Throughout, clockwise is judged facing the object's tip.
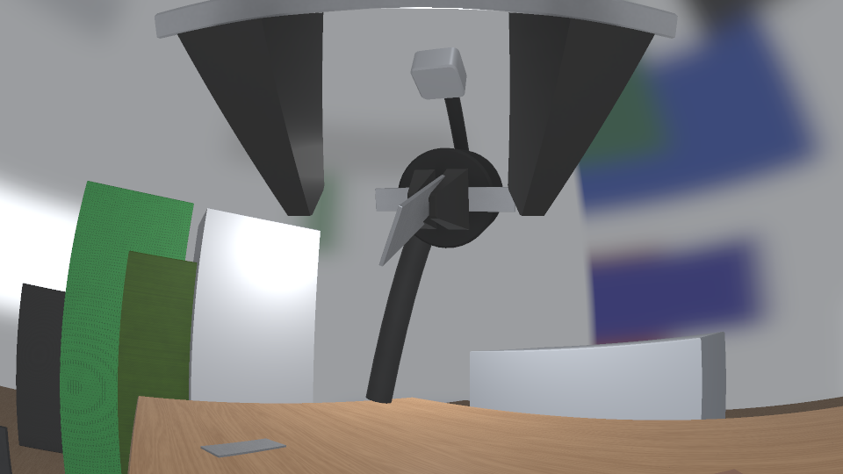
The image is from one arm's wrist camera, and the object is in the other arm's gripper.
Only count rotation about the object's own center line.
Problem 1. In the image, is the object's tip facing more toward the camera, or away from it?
Toward
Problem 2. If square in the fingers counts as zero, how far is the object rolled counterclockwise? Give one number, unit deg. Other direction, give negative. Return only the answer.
-24.4
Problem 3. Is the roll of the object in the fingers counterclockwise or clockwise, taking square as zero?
Clockwise
